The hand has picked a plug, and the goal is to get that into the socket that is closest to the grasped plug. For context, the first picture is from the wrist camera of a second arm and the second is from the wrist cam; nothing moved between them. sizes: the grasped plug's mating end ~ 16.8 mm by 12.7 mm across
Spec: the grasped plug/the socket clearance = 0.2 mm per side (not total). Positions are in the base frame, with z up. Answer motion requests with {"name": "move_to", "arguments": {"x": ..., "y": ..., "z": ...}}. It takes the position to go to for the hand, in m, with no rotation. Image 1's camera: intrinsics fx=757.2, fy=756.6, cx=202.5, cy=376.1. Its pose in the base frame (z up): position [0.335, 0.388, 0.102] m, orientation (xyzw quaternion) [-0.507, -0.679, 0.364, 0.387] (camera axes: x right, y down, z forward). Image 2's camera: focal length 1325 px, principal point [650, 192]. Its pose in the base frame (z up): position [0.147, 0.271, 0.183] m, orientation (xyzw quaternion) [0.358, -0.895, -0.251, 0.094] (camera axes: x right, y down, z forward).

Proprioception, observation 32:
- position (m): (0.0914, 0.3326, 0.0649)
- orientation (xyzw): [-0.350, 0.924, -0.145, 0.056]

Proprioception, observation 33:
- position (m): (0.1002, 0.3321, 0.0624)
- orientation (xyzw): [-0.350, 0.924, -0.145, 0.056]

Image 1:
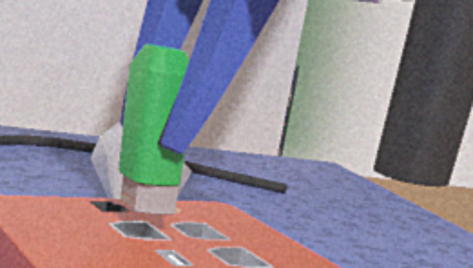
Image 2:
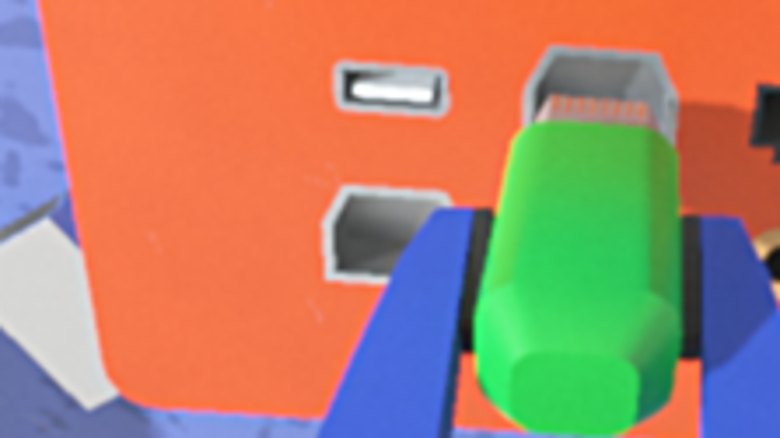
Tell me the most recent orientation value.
[-0.350, 0.924, -0.145, 0.056]
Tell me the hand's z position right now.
0.0624 m
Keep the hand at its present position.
{"name": "move_to", "arguments": {"x": 0.1002, "y": 0.3321, "z": 0.0624}}
